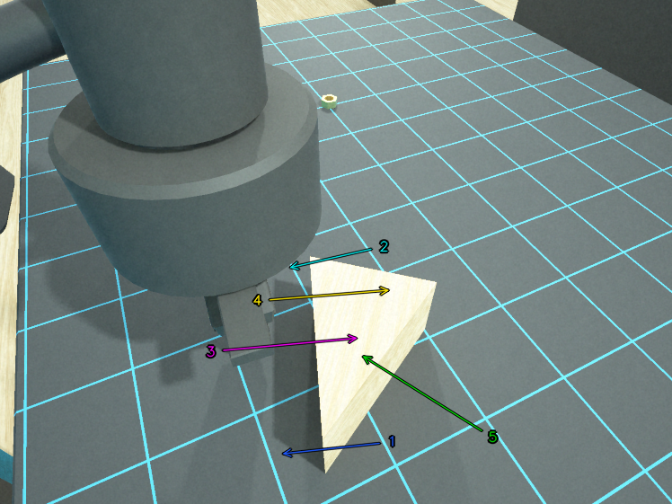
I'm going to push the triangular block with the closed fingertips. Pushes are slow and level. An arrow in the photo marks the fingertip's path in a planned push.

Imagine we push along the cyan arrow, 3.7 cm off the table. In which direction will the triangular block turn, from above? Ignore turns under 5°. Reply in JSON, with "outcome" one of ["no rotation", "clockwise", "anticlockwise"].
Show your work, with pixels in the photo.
The push goes from (371, 249) to (290, 267).
In the photo, it goes mostly left.
The center of mass is at (357, 339). Projected to the push's height, it's at (358, 320).
The push's line passes above the center of mass.
Pushing left, above the center of mass, turns it counterclockwise.
Answer: {"outcome": "anticlockwise"}
